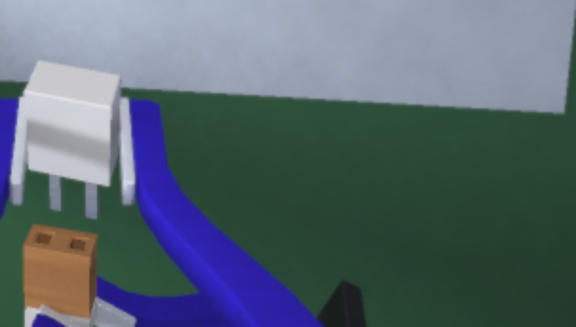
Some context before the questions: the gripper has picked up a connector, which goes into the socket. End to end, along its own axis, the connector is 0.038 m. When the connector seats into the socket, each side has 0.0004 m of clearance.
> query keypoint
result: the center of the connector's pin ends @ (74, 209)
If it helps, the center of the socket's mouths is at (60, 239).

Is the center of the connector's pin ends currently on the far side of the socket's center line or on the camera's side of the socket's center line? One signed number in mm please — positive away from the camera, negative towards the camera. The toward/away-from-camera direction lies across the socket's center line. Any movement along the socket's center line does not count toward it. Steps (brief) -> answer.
Tip at (74, 209), socket at (60, 239)
Gap along the axis ≈ 10.4 mm
Pushed straight in, it lands at (74, 249)
Its miss has a component of 10.1 px towards the camera
Scale that way ≈ 3.15 px/mm
Offset = 10.1 / 3.15 = 3.2 mm
Answer: -3.2
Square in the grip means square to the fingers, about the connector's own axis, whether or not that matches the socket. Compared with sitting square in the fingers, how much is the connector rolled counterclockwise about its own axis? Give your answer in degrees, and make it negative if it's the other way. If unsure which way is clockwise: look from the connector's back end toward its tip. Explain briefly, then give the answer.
Across its tip, its midline runs from (52, 204) to (97, 214)
Square in the fingers, that would run from (50, 209) to (98, 209)
So it's rolled about 15° clockwise
Answer: -15
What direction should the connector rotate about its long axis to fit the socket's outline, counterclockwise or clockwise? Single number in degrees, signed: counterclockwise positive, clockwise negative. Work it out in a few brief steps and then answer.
Across its tip, its midline runs from (52, 204) to (97, 214)
Matched to the socket, that would run from (51, 204) to (97, 214)
So it's rolled about 1° clockwise
Answer: 1
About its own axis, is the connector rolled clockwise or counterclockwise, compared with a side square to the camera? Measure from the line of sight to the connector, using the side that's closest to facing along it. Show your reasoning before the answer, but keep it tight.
Across its tip, its midline runs from (52, 204) to (97, 214)
Square to the camera, that would run from (50, 210) to (98, 208)
So it's rolled about 16° clockwise
Answer: clockwise
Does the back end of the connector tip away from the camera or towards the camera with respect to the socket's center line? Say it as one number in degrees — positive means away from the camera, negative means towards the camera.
-16
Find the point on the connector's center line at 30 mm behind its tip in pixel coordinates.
(73, 111)
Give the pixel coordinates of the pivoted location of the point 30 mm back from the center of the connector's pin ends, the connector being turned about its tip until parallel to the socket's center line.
(75, 85)
